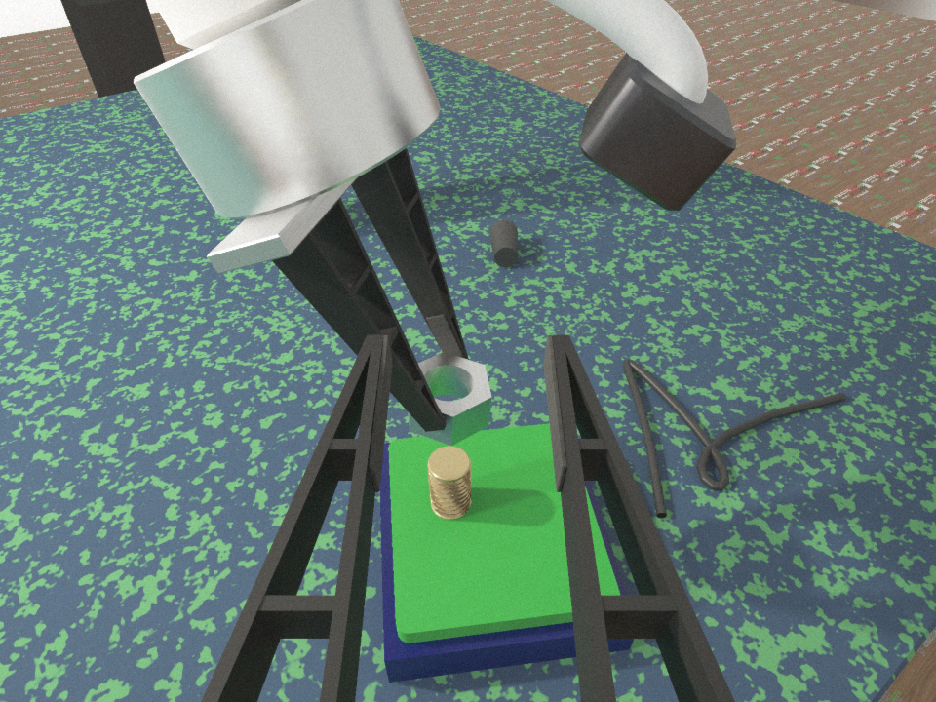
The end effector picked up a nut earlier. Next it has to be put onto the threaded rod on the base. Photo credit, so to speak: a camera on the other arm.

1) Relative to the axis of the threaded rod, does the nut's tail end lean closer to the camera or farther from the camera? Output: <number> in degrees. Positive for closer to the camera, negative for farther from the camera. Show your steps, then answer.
If it were straight, the nut would be seen about 43° from end-on
It's seen about 43° from end-on
Its tail end leans 43 - 43 = 0°
So: 0

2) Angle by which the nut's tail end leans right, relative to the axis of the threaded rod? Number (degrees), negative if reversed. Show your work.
Lower end at (446, 412)
10 mm back along its center line: (447, 395)
If it were straight, that would be at (446, 395)
The difference has a component of 1.5 px right
At about 2.49 px/mm, that's 1.5 / 2.49 = 0.6 mm
Its tail end leans asin(0.6 / 10) = 3° that way, so its lower end points left
So: 3
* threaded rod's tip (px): (449, 461)

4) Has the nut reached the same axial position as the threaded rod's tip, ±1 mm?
no
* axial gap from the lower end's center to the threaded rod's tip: 34.0 mm
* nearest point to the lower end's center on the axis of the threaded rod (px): (446, 410)
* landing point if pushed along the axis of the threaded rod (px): (449, 463)
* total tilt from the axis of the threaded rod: 3°
